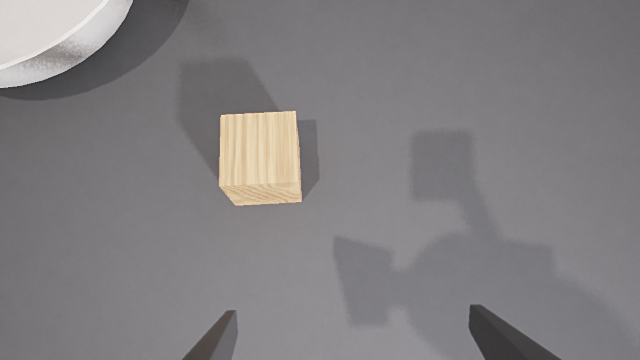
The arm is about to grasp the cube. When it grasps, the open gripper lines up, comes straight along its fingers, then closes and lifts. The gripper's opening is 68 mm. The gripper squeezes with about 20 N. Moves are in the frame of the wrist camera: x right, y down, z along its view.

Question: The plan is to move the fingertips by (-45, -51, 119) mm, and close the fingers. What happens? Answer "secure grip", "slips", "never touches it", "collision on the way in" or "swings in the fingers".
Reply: secure grip

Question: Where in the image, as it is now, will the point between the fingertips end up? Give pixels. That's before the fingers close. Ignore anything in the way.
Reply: (261, 162)
